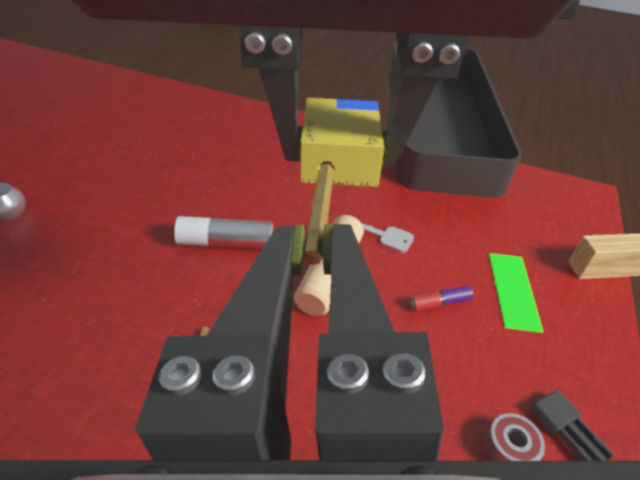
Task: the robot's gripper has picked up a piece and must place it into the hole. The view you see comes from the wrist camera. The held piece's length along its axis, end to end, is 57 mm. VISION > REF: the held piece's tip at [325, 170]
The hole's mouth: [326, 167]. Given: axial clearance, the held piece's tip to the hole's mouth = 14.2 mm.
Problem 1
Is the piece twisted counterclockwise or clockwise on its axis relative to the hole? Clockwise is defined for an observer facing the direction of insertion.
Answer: Counterclockwise
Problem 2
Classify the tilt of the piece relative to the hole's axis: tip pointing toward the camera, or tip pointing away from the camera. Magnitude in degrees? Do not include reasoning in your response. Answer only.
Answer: 10 degrees away
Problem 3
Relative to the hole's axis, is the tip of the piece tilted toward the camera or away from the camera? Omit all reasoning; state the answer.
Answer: Away
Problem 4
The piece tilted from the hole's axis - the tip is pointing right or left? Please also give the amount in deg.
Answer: 2 degrees right
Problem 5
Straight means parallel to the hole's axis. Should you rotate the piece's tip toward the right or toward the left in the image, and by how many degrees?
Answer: Toward the left, 2°
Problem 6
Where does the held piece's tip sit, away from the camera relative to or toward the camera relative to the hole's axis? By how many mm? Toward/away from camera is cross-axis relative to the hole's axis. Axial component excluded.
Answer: 8 mm toward
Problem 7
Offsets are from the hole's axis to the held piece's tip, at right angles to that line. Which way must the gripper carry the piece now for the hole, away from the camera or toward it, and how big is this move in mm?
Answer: Away from the camera, 8 mm.
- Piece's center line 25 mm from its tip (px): [321, 201]
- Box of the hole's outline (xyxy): [318, 161, 333, 173]
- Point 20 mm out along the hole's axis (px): [325, 198]
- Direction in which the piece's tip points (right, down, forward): [0.07, -0.49, 0.87]
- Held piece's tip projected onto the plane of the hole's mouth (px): [326, 149]
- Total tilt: 10 degrees
